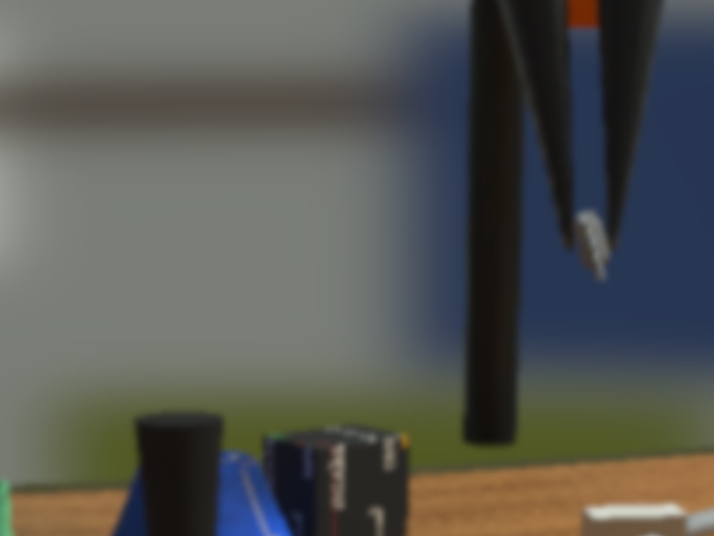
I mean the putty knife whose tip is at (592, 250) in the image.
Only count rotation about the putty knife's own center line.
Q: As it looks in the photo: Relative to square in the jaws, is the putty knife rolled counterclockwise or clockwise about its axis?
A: counterclockwise
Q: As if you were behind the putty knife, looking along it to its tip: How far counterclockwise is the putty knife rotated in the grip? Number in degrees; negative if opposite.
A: -16
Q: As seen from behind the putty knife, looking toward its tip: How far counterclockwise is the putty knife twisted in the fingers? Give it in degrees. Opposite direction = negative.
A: -16
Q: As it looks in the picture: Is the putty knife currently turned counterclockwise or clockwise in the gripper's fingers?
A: counterclockwise
